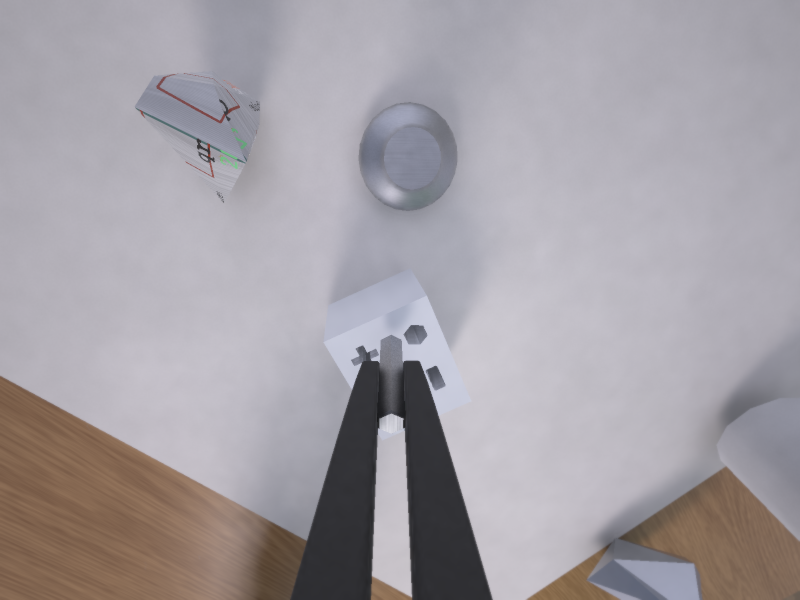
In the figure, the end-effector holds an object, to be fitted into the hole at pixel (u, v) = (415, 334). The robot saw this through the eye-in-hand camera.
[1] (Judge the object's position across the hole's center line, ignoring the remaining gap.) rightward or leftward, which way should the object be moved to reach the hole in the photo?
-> rightward

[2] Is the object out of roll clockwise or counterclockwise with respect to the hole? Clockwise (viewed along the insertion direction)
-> Clockwise

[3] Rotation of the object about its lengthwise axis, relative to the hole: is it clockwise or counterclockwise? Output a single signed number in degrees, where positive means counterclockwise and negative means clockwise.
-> -23

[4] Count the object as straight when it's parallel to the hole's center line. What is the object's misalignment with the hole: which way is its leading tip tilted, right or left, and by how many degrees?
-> Right, 8 degrees

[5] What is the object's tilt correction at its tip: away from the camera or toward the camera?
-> The tip needs 3° away from the camera.
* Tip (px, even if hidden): (391, 343)
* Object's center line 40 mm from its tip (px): (391, 409)
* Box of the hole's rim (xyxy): [404, 324, 427, 344]
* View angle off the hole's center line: 29 degrees
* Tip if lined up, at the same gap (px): (417, 340)
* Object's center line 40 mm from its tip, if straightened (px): (405, 400)
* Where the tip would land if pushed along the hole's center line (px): (389, 338)
